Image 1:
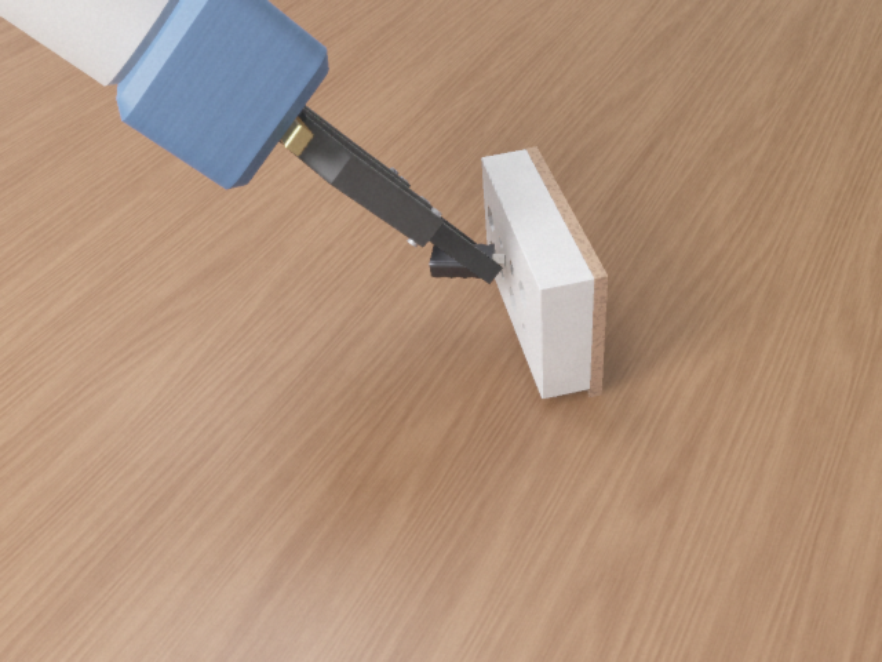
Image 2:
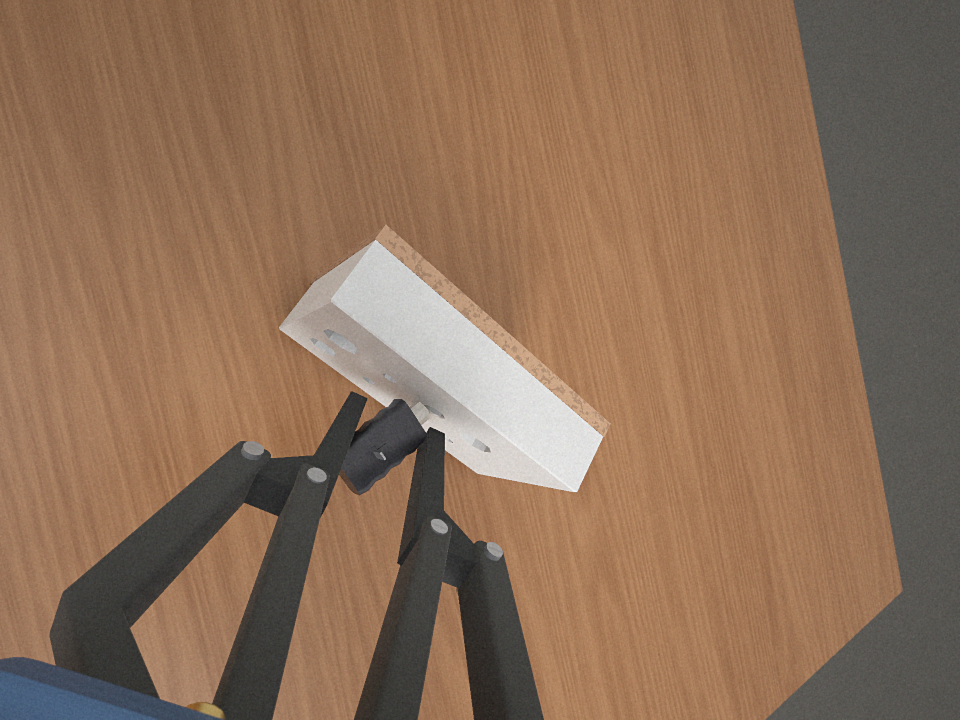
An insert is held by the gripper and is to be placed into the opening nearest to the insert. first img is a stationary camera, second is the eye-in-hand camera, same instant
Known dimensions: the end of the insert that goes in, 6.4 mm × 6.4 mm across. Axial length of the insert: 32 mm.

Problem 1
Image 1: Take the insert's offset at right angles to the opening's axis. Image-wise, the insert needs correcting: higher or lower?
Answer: Lower
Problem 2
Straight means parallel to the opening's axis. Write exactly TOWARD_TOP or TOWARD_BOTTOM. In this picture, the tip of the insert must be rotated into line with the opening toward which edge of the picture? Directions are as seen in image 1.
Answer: TOWARD_TOP
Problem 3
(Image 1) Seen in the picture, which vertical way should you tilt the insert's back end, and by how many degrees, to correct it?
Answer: Down, 12.0°
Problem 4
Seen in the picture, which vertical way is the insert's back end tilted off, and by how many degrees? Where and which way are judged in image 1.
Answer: Up, 12.0°
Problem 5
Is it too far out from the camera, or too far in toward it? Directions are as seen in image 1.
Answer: Too far out from the camera, 2.4 mm.
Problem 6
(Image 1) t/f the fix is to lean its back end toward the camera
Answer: true
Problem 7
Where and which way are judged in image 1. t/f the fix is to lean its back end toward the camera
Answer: true
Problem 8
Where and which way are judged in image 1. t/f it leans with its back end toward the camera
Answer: false
